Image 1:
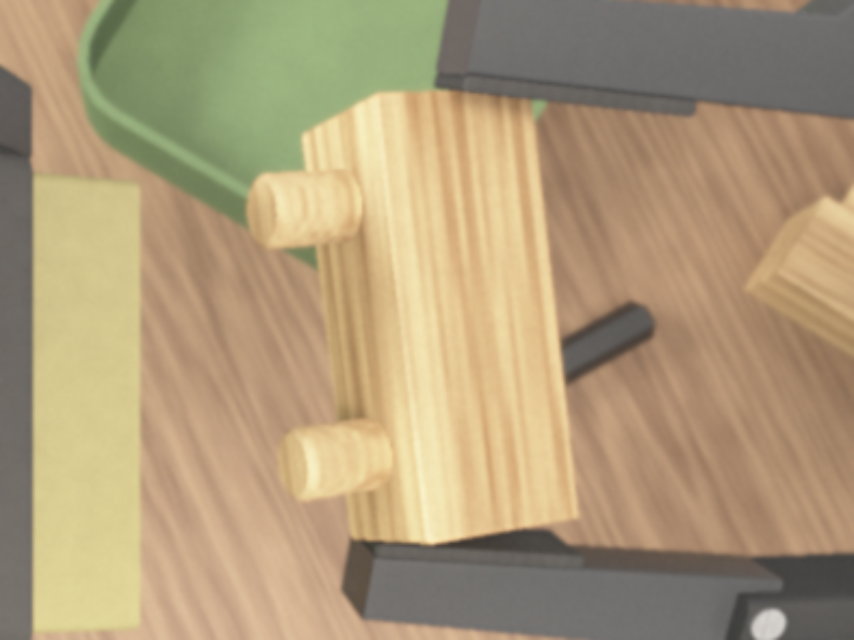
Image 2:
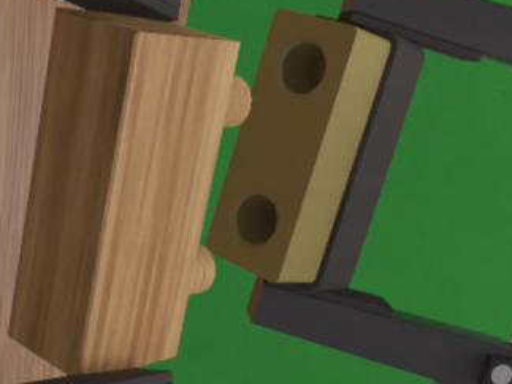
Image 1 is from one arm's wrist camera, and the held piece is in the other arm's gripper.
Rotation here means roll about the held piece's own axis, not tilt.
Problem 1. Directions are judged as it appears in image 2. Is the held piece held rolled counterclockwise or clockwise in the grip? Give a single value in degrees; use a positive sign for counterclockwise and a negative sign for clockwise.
-19.9

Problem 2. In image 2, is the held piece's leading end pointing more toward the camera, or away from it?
Away

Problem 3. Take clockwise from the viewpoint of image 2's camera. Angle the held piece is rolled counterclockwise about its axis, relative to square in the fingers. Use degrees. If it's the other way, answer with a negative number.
-19.9
